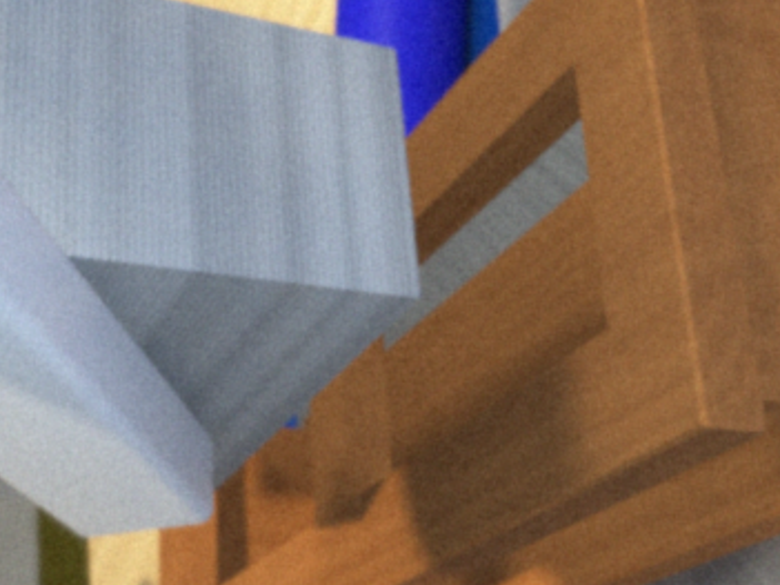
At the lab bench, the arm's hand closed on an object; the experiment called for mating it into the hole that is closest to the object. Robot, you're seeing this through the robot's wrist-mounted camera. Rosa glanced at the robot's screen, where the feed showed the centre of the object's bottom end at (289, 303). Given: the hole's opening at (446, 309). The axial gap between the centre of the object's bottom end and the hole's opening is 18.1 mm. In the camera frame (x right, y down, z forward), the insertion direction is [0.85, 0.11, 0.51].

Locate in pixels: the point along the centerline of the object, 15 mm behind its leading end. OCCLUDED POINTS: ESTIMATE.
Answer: (134, 286)
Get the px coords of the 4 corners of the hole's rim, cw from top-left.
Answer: (336, 296), (574, 62), (607, 329), (346, 502)
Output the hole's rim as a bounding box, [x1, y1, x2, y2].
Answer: [336, 62, 607, 502]
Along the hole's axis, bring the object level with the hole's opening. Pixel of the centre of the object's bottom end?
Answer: (455, 322)
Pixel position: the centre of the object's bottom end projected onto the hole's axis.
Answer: (282, 289)
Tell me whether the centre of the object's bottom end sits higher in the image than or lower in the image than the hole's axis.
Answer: Lower
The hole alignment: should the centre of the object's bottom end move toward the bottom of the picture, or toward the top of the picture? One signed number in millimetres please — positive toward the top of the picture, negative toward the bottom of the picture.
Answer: 1.3
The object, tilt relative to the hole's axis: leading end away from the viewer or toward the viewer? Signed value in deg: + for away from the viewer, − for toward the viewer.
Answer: 1
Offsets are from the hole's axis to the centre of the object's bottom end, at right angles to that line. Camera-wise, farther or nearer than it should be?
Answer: Nearer
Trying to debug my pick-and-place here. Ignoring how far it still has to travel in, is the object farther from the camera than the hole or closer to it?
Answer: Closer
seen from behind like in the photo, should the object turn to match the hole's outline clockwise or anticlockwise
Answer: clockwise
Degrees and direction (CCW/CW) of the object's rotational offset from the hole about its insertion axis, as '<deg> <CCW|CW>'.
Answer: 2 CCW
